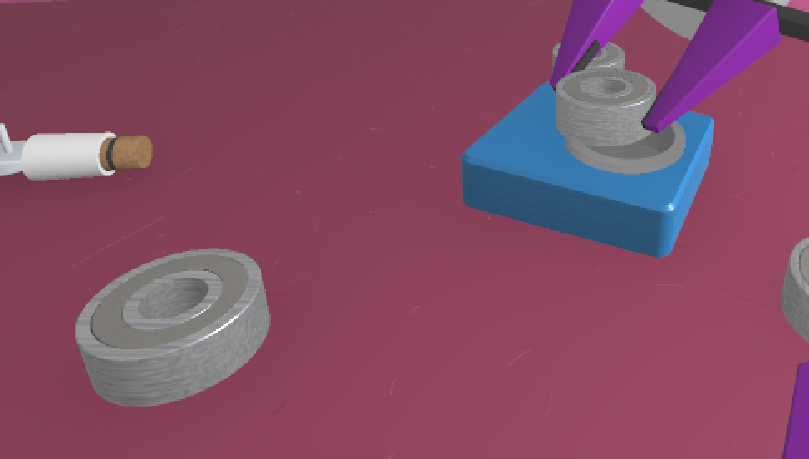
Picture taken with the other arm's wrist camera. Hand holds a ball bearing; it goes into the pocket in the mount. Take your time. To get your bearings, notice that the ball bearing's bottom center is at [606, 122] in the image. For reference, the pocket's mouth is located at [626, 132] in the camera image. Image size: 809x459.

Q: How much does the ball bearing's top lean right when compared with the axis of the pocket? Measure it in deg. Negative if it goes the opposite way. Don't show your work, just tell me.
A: -3

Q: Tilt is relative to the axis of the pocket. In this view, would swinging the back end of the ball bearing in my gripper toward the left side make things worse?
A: Yes
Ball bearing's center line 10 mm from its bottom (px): [606, 97]

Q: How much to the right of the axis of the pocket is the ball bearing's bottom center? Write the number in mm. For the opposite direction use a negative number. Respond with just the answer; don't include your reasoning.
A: -7.3

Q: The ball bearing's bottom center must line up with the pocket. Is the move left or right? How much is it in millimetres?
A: 7.3 mm right
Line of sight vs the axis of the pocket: 60 degrees
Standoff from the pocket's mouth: 1.2 mm

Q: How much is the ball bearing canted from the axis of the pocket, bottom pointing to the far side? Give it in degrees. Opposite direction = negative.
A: -2

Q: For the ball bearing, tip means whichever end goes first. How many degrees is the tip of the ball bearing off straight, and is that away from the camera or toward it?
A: 2°, toward the camera

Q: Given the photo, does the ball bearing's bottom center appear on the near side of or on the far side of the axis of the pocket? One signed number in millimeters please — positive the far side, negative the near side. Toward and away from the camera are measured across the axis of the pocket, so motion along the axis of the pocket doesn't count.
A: +3.5
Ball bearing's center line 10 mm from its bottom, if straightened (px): [607, 97]
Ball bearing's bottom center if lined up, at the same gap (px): [626, 129]
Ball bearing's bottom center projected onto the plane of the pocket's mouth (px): [605, 125]
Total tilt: 3 degrees
